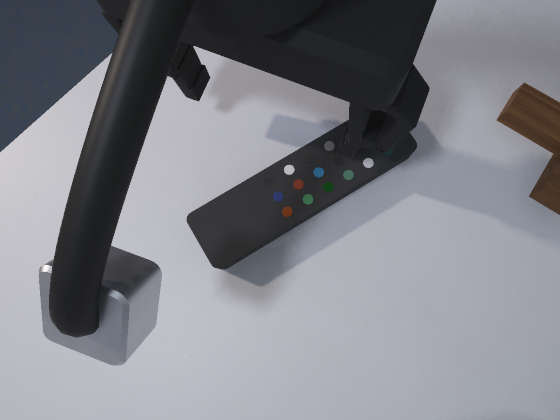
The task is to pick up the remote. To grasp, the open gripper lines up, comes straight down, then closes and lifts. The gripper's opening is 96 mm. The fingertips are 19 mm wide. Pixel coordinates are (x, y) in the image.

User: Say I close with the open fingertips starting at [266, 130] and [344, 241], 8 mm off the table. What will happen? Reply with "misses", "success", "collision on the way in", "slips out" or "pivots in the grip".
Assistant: success
